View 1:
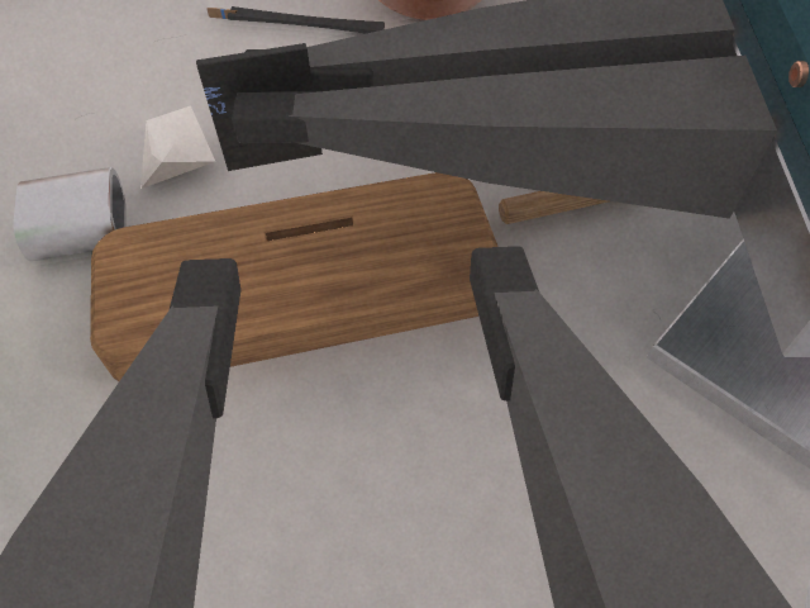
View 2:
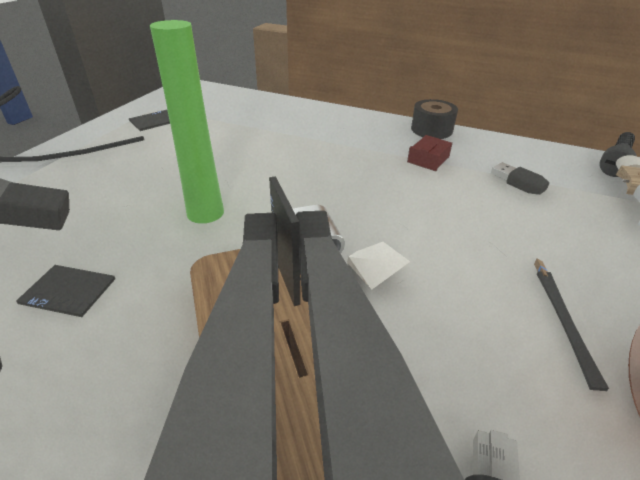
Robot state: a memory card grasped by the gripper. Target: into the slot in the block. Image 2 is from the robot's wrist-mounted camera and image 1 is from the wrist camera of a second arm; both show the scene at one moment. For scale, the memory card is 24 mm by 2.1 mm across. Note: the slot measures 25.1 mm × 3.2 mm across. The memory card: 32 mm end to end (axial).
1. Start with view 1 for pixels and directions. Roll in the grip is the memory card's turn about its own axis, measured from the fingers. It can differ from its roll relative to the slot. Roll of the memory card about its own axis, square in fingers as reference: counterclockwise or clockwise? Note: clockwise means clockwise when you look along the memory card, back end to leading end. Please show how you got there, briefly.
Across its leading end, its midline runs from (227, 168) to (321, 152)
Square in the fingers, that would run from (227, 160) to (322, 160)
So it's rolled about 14° counterclockwise
=> counterclockwise

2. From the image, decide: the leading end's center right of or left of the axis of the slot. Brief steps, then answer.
Leading end at (275, 160), slot at (309, 228)
Gap along the axis ≈ 28.1 mm
Pushed straight in, it lands at (291, 232)
Its miss has a component of 19.1 px left
Scale that way ≈ 3.53 px/mm
Offset = 19.1 / 3.53 = 5.4 mm
=> left

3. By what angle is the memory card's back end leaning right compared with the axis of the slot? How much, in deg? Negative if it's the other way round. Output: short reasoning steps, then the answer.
Leading end at (275, 160)
30 mm back along its center line: (253, 61)
If it were straight, that would be at (253, 61)
The difference has a component of 0.0 px right
At about 4.61 px/mm, that's 0.0 / 4.61 = 0.0 mm
Its back end leans asin(0.0 / 30) = 0° that way
=> 0
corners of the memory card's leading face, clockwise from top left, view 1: (227, 166), (321, 149), (322, 155), (228, 171)
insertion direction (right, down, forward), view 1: [0.00, 0.57, 0.82]
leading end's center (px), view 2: (286, 280)
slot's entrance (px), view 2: (293, 346)
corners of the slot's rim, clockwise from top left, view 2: (280, 321), (288, 319), (308, 374), (299, 377)
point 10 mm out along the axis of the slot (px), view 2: (292, 328)
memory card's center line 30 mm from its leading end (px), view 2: (283, 203)
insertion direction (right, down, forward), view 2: [-0.02, 0.78, 0.63]
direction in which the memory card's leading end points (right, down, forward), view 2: [-0.02, 0.78, 0.63]
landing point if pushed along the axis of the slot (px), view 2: (289, 335)

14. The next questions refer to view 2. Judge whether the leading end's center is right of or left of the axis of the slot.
left
